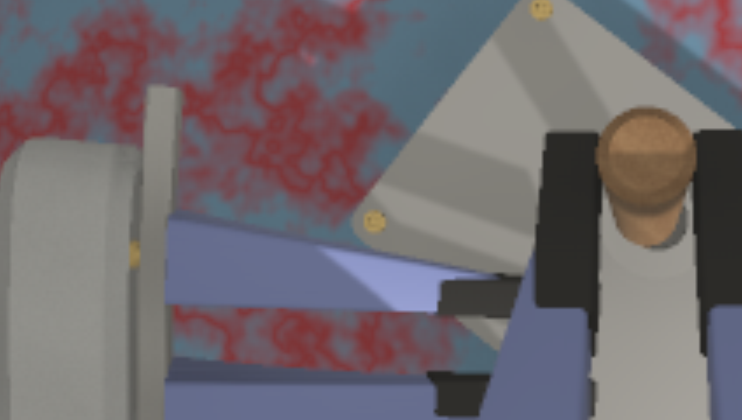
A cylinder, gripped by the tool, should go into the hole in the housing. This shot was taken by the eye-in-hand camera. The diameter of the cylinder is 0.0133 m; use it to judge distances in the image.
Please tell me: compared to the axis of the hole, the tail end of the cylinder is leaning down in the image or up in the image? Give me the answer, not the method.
up
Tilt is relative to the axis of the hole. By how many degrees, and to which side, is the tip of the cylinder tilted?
1.7° to the left
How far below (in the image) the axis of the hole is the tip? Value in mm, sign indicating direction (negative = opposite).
-0.9
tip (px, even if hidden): [646, 215]
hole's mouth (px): [657, 219]
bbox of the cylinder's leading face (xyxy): [622, 192, 669, 238]
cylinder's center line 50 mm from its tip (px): [646, 188]
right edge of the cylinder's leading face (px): [669, 215]
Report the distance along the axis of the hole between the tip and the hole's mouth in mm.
Hard to tell when looking along the axis: probably 1 to 26 mm. A look from the side would settle it.
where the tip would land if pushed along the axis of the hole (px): [647, 215]
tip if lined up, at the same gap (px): [656, 219]
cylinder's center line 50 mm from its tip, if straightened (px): [637, 215]
